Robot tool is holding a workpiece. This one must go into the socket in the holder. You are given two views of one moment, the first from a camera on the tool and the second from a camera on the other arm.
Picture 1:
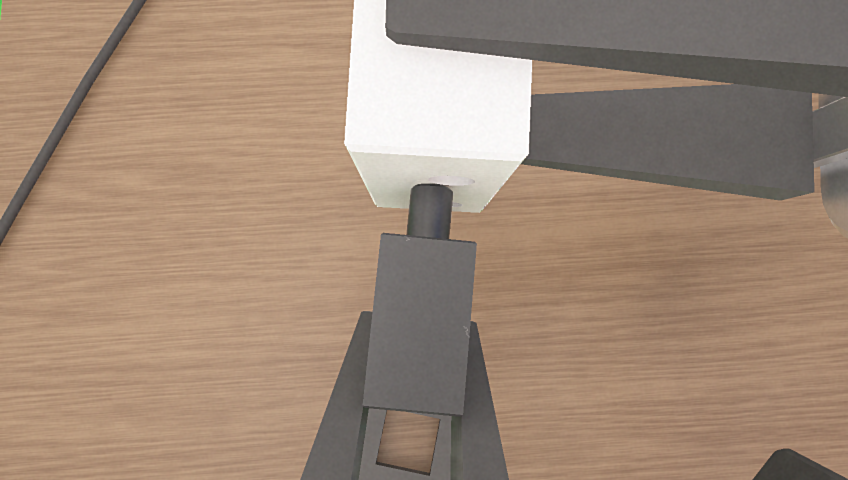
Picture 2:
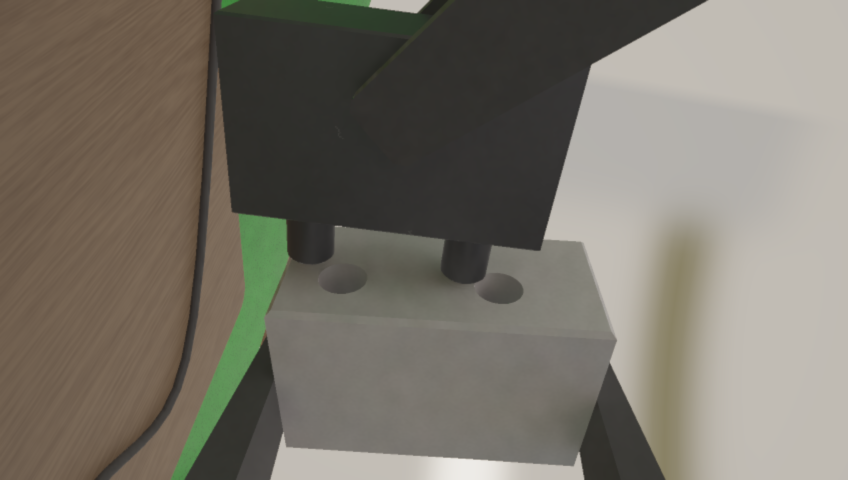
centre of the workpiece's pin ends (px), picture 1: (429, 204)
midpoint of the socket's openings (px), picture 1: (447, 193)
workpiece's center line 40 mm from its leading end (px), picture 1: (412, 384)
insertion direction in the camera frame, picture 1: [0.06, -1.00, 0.08]
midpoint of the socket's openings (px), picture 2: (420, 283)
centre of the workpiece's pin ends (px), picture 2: (387, 262)
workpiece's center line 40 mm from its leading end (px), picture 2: (407, 37)
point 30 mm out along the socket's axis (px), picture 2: (428, 126)
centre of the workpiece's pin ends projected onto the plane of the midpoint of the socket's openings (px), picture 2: (386, 268)
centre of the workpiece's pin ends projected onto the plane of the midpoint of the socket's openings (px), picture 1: (429, 198)
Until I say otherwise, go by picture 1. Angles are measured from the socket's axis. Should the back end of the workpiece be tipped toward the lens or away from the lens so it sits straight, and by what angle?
Away from the lens, 4°
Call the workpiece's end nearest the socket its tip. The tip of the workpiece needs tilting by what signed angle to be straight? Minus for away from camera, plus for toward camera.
+4°
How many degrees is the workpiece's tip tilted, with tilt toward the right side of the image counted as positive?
2°
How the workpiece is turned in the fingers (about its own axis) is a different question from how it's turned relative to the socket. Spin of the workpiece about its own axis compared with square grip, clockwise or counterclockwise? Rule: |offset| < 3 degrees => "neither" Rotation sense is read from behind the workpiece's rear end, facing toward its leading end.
neither
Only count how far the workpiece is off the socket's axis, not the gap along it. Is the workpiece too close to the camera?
No.
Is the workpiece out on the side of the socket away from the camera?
Yes
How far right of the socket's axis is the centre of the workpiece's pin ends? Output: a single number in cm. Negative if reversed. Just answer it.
-0.38
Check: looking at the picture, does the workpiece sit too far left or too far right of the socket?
Too far left
